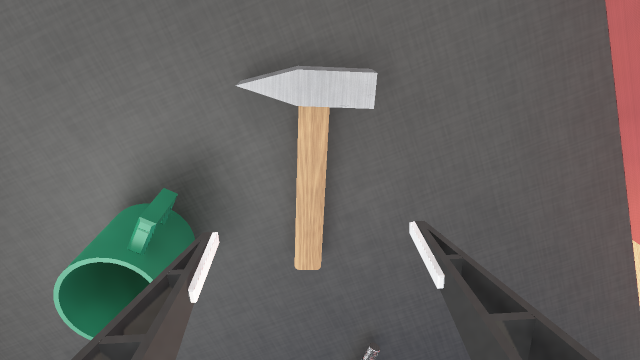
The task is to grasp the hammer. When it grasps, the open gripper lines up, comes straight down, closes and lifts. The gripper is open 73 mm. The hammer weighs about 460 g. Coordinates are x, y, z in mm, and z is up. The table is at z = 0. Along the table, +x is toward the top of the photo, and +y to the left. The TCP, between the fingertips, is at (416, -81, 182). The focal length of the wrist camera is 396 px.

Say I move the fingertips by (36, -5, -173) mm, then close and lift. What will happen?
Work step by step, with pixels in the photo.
Open fingertips: (267, 79) and (363, 74)
Their height above the table: 9 mm
Way in: a finger hits the hammer at (367, 74).
Answer: A finger hits the hammer on the way in.
